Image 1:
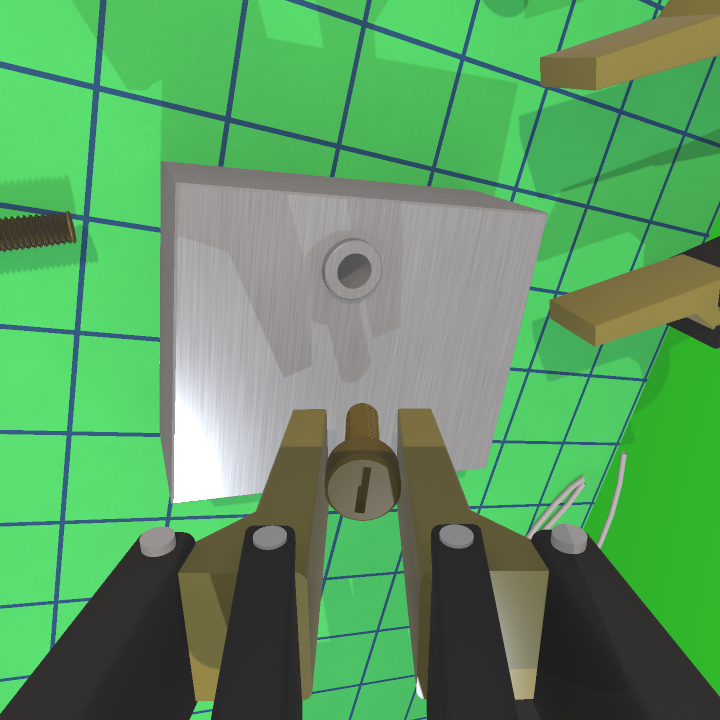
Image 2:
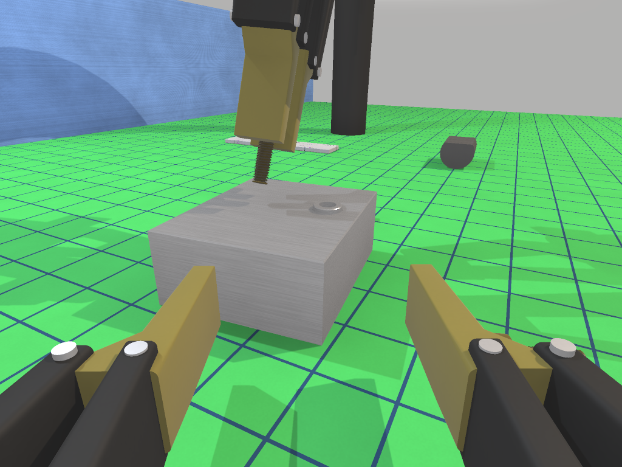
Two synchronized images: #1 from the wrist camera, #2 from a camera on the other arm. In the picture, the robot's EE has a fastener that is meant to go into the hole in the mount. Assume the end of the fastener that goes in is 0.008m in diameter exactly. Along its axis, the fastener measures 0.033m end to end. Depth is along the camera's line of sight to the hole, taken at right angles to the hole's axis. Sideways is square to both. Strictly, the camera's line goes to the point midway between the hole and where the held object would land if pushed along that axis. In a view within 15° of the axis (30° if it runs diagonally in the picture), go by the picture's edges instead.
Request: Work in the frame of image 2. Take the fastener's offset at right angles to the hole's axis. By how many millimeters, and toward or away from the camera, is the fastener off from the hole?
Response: 10.0 mm away from the camera.

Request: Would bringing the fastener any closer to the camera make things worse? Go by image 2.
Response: No

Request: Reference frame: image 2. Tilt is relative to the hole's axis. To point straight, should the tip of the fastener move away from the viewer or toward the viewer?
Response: away

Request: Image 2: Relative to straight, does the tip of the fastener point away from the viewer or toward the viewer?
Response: toward

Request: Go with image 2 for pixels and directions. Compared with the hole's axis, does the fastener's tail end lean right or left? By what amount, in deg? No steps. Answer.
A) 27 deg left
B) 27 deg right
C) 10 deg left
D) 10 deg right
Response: D

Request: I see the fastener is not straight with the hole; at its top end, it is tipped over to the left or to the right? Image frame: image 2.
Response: It is tipped to the right.
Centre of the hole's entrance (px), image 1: (354, 271)
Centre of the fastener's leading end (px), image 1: (362, 416)
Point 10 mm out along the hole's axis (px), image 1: (370, 283)
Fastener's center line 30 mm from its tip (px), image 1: (362, 482)
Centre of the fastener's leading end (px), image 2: (259, 183)
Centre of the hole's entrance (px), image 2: (327, 204)
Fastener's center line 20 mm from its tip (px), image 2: (266, 142)
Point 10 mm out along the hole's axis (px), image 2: (328, 184)
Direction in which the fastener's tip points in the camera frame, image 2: [-0.17, 0.98, 0.06]
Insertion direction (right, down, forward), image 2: [-0.01, 0.92, 0.39]
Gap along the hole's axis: 7.8 mm
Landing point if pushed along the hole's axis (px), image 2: (260, 198)
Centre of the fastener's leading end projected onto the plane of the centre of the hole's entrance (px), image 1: (351, 402)
